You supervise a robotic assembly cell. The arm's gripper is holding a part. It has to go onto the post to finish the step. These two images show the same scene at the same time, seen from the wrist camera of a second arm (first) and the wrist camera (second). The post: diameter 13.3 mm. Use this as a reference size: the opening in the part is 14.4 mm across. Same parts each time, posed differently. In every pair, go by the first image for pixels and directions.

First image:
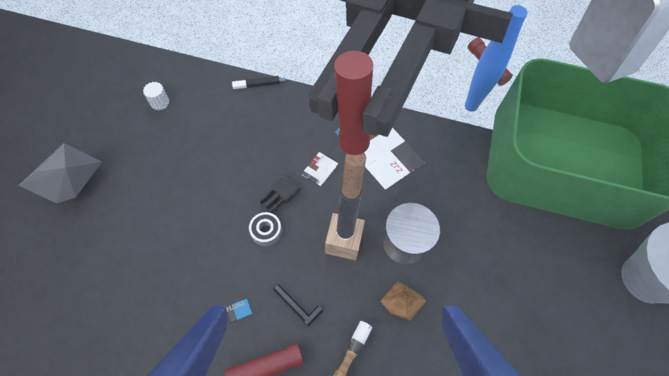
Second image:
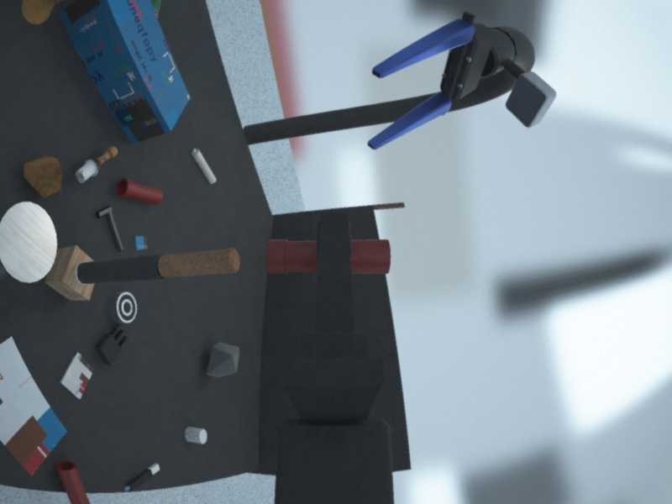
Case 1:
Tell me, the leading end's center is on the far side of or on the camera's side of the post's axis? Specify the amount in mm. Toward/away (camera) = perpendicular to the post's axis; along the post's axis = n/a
camera's side, 2 mm
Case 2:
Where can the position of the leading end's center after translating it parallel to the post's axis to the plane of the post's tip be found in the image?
[352, 158]

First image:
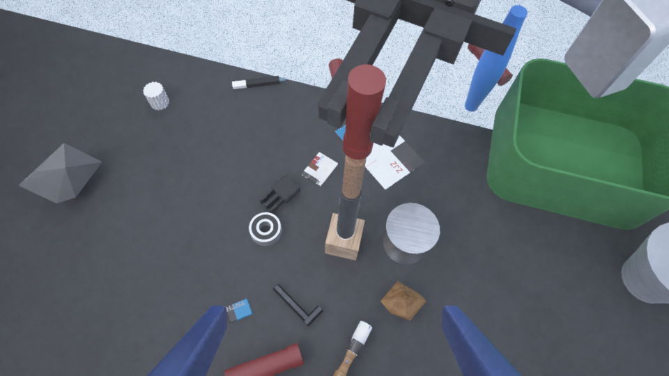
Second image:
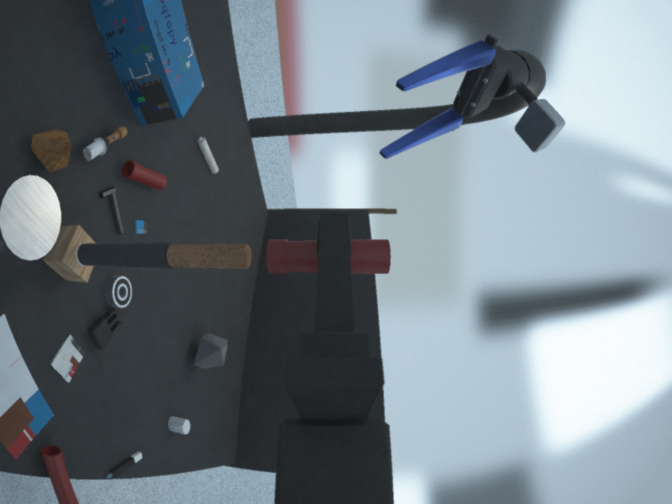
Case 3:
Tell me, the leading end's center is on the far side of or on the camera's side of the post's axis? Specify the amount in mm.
0 mm
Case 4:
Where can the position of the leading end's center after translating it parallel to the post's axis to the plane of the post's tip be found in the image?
[356, 156]

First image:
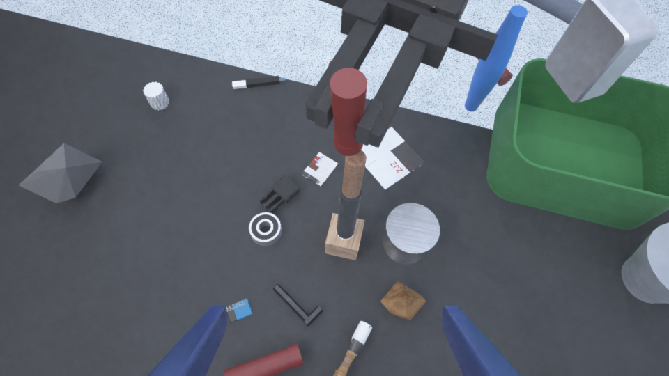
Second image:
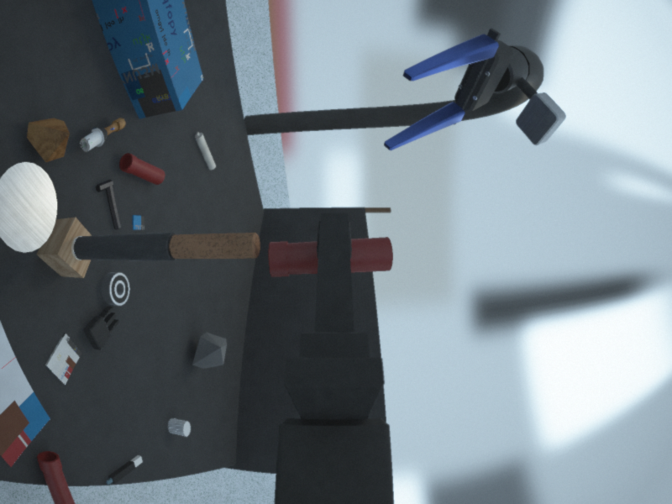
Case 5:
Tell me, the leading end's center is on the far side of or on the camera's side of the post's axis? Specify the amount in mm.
far side, 5 mm
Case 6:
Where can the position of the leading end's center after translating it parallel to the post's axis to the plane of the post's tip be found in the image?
[348, 148]

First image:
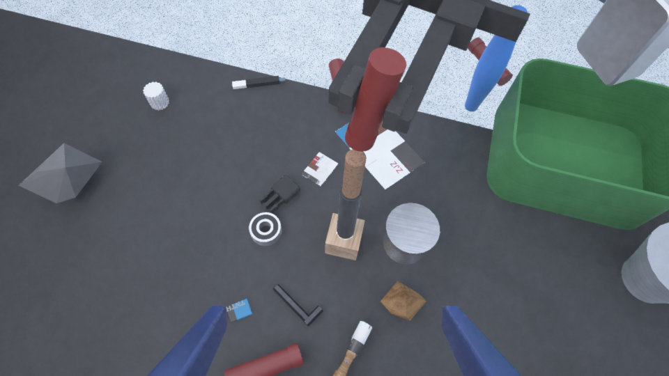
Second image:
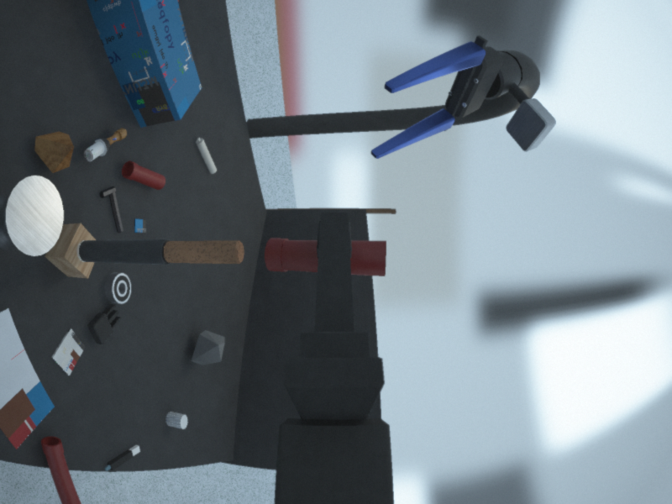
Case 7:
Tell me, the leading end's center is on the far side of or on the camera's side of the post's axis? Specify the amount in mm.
far side, 2 mm
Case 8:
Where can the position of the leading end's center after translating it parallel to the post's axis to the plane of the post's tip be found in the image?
[357, 154]

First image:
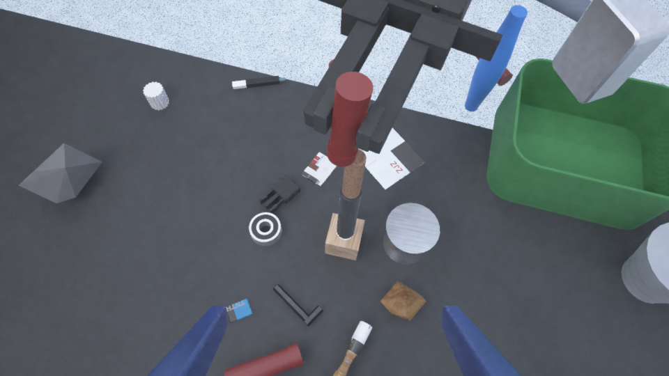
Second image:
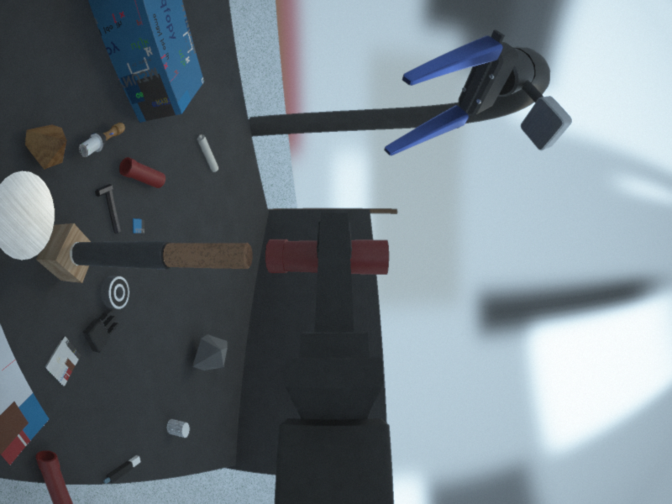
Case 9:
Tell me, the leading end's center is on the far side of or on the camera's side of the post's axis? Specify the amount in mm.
camera's side, 4 mm
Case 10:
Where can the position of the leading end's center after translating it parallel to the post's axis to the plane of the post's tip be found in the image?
[341, 161]

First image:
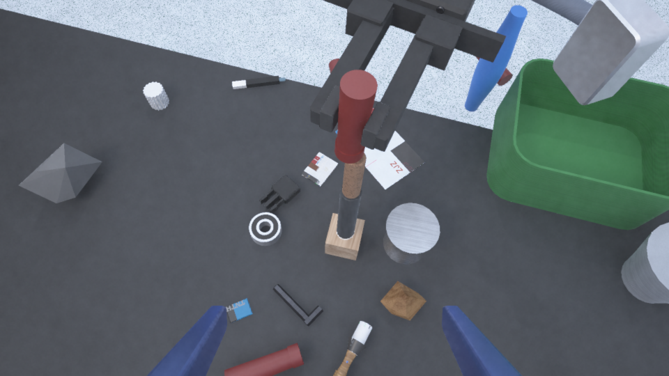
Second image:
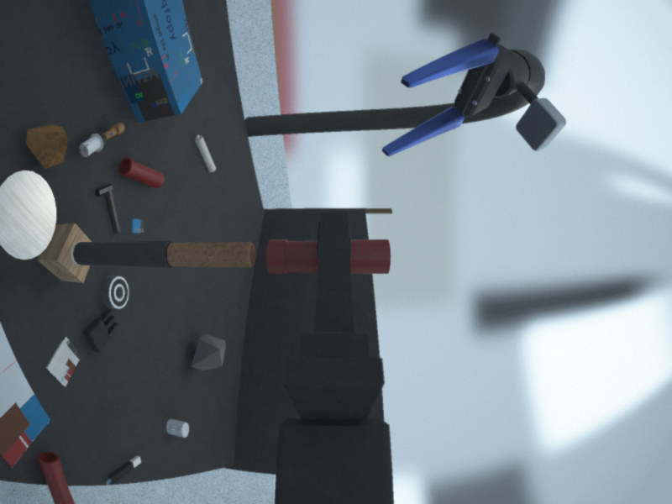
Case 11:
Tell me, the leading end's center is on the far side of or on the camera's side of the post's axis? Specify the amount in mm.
camera's side, 1 mm
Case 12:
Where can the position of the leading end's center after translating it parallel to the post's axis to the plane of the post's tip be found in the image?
[348, 157]
